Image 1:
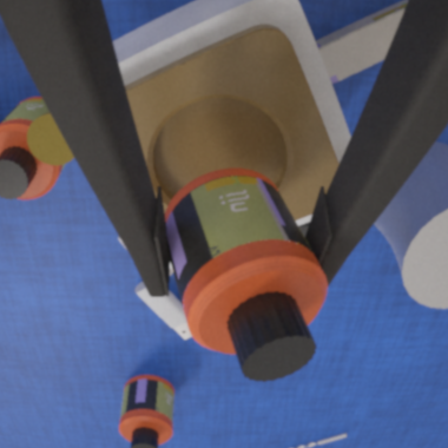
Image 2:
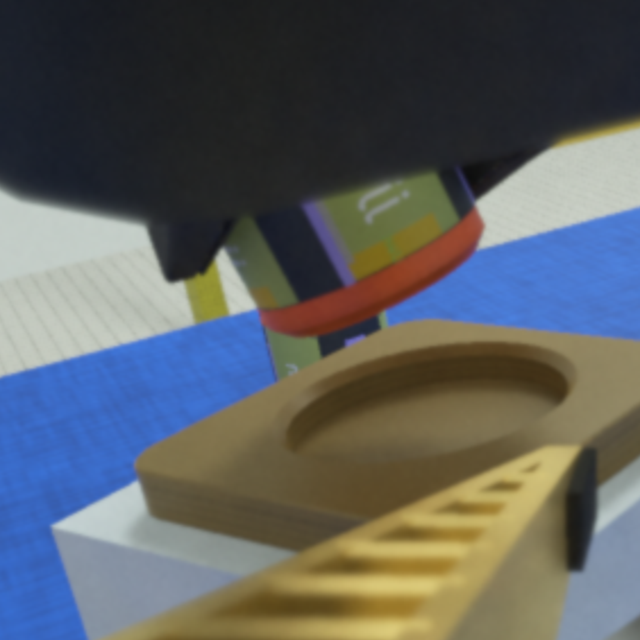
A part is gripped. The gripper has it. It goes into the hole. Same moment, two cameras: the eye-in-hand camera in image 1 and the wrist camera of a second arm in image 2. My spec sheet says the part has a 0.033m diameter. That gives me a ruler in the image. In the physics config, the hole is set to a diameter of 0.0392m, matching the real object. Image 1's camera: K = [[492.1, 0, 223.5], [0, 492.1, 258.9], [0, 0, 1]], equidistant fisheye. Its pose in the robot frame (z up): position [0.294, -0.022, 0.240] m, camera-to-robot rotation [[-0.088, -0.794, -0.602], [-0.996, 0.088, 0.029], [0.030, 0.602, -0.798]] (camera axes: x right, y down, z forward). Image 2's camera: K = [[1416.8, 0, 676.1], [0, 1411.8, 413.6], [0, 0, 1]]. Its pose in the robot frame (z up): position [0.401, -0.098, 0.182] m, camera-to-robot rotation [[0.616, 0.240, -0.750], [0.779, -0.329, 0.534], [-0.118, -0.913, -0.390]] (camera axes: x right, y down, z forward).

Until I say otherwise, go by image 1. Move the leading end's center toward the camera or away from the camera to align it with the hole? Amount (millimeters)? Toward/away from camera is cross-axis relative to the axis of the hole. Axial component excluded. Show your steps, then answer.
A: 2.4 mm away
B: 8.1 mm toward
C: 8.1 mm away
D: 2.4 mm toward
Image 1: leading end at [221, 214], hole at [220, 164]
Image 2: leading end at [383, 286], hole at [426, 396]
Let g be the gap along the axis, d the offset away from image 1's camera, and s the offset to the right in image 1
s ≈ -0.4 mm
In image 1 it looks 13.6 mm out along the axis: 0.44 g + 0.9 d = 13.6
In image 2 it looks 16.2 mm out along the axis: 0.94 g + 0.33 d - 0.13 s = 16.2
Solving: g = 14.3 mm, d = 8.1 mm
=> B

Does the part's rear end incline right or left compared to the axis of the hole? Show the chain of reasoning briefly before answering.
Leading end at [221, 214]
30 mm back along its center line: [254, 297]
If it were straight, that would be at [225, 286]
The difference has a component of 29.5 px right
At about 4.45 px/mm, that's 29.5 / 4.45 = 6.6 mm
Its rear end leans asin(6.6 / 30) = 13° that way, so its leading end points left
=> right

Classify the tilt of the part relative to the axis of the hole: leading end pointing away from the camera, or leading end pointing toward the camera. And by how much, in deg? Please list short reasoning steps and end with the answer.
Leading end at [221, 214]
30 mm back along its center line: [254, 297]
If it were straight, that would be at [225, 286]
The difference has a component of 16.0 px away from the camera
At about 3.36 px/mm, that's 16.0 / 3.36 = 4.8 mm
Its rear end leans asin(4.8 / 30) = 9° that way, so its leading end points toward the camera
=> 9° toward
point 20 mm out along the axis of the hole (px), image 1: [222, 198]
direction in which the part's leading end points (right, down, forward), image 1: [-0.26, -0.69, 0.67]
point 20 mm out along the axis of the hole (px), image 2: [398, 258]
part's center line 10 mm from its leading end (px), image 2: [350, 221]
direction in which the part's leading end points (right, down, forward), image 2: [0.38, 0.85, 0.36]
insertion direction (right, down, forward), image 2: [0.12, 0.91, 0.39]
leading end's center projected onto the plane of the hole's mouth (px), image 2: [403, 381]
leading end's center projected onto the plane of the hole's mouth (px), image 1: [220, 188]
